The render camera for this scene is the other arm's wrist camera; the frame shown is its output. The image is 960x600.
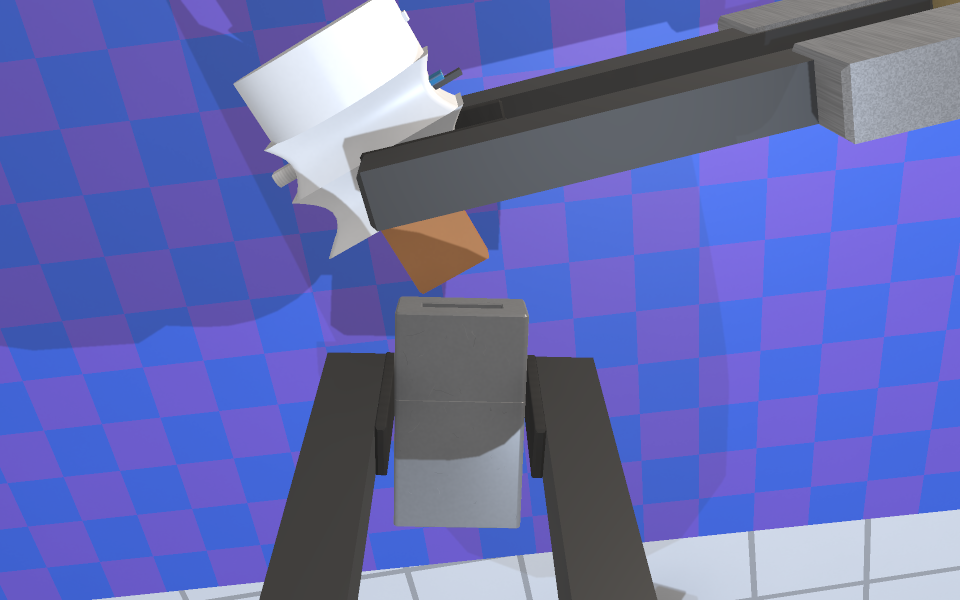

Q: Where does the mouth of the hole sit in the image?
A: (462, 305)

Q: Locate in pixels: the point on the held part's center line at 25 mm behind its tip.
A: (388, 164)

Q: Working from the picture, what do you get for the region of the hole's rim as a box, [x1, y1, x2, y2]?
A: [421, 302, 502, 308]

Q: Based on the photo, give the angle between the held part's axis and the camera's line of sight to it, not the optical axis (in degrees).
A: 71.9

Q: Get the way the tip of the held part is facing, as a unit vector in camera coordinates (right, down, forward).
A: [0.49, 0.80, 0.34]

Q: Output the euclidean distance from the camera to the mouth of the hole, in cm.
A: 17.5 cm

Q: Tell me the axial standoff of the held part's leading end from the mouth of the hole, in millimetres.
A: 6

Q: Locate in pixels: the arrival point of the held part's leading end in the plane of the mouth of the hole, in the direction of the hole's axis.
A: (454, 305)

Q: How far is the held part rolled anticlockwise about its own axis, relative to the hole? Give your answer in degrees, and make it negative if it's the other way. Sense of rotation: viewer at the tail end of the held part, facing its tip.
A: 0.5

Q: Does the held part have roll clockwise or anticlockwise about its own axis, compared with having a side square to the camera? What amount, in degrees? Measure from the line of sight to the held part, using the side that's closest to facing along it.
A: 8.1° clockwise

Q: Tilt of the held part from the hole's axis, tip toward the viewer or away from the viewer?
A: away

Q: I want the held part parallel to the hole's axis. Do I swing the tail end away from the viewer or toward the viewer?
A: away

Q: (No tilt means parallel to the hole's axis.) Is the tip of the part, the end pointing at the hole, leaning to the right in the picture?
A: Yes

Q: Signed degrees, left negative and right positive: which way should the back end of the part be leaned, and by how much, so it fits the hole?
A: +30.9°
